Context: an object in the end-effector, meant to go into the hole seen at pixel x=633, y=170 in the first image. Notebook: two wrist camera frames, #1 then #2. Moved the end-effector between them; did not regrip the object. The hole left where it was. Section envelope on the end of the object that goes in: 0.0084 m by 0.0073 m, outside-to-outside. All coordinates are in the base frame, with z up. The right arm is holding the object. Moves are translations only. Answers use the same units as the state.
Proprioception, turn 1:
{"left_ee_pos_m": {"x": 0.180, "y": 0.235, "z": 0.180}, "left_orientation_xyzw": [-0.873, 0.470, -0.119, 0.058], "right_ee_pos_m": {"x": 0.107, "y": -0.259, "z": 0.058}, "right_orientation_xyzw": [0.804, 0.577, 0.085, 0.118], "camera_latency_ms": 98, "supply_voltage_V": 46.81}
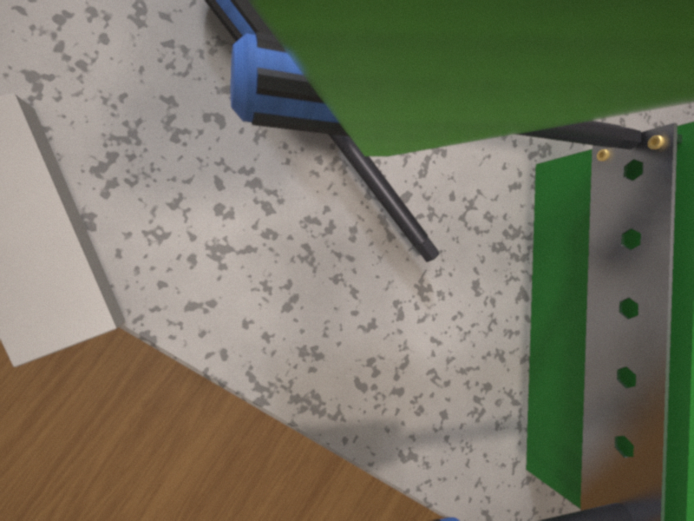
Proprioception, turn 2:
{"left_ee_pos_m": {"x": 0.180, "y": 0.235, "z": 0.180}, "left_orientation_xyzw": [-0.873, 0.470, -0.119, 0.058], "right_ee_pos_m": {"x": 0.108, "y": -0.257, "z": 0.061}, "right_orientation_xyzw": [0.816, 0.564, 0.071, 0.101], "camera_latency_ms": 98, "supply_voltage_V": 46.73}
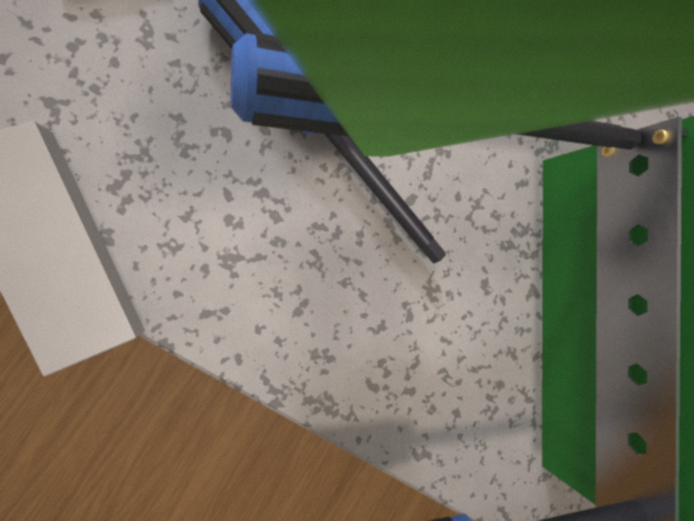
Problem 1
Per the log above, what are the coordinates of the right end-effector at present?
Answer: {"x": 0.108, "y": -0.257, "z": 0.061}

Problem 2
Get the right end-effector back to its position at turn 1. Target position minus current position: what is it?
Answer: {"x": -0.001, "y": -0.002, "z": -0.003}
